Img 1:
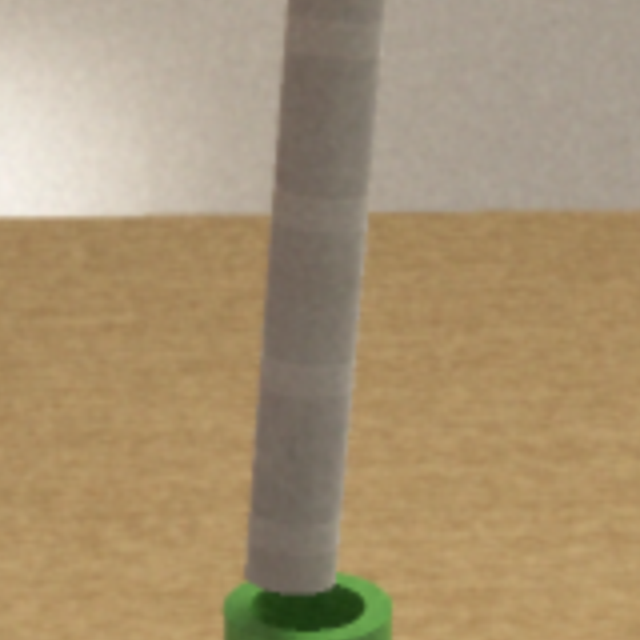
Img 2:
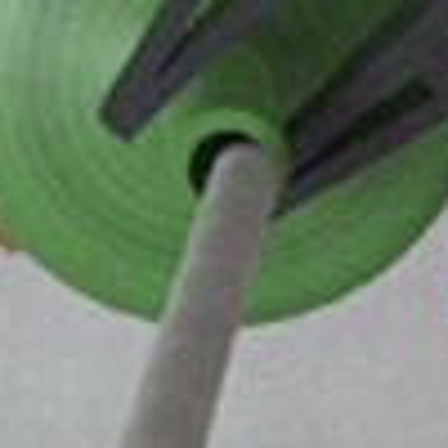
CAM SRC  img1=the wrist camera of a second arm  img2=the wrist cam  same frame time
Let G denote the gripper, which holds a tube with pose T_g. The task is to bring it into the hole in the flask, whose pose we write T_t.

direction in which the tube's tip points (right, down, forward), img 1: [-0.08, 0.92, 0.39]
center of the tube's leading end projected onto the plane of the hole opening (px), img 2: x=244, y=169
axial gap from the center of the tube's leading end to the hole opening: 2.5 mm
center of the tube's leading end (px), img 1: x=289, y=577
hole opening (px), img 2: x=227, y=169
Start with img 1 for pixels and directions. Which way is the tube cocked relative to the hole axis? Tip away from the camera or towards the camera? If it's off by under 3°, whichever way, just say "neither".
towards
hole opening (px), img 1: x=307, y=605
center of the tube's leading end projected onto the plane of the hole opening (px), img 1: x=290, y=612
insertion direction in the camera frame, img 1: [0.00, 0.88, 0.47]
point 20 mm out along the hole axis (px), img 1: x=307, y=320
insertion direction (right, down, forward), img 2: [0.03, -0.36, 0.93]
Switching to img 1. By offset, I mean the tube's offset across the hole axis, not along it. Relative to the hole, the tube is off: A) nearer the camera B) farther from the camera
A
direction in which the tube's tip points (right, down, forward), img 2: [0.14, -0.36, 0.92]
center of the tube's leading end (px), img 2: x=245, y=176
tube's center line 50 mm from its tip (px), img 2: x=191, y=351
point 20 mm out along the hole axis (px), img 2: x=234, y=228
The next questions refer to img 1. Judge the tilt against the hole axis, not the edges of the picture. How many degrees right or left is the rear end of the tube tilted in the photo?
5° right.
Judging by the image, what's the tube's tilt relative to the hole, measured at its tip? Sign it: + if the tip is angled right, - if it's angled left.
-5°
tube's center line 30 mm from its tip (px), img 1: x=327, y=120
